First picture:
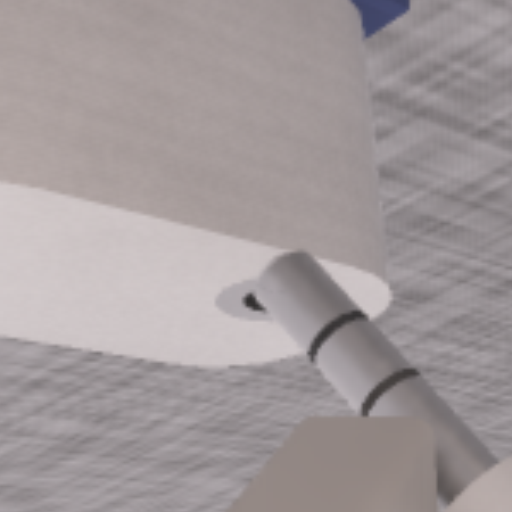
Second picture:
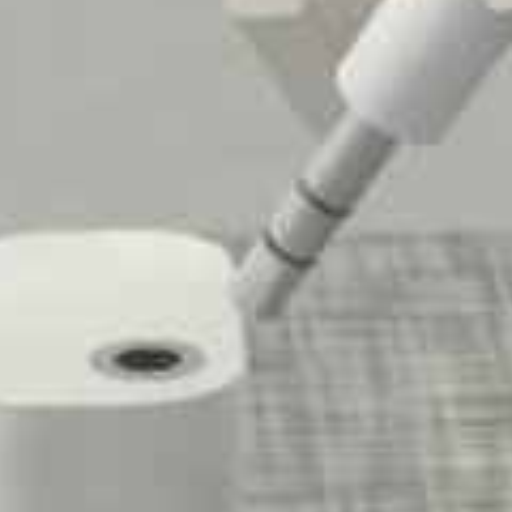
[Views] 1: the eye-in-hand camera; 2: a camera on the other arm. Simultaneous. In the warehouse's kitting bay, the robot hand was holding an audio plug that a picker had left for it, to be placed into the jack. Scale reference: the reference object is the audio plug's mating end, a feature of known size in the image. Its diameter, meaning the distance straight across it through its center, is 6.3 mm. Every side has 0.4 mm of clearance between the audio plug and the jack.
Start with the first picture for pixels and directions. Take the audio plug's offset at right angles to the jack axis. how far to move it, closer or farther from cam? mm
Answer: farther, 13.6 mm

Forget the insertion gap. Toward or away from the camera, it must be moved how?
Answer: Away from the camera

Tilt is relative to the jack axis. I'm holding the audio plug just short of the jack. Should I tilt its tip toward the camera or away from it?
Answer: Toward the camera.

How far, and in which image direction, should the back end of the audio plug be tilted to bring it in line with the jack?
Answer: 31° to the left
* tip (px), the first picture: [278, 270]
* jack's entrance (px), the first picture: [279, 299]
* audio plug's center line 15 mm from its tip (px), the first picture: [379, 382]
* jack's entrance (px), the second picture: [148, 360]
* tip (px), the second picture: [248, 305]
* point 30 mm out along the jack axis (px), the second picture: [145, 82]
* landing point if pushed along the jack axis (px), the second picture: [248, 328]
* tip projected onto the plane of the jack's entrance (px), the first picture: [275, 243]

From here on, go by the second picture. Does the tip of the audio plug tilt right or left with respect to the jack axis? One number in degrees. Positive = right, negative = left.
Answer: -29

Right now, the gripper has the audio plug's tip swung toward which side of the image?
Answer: Left
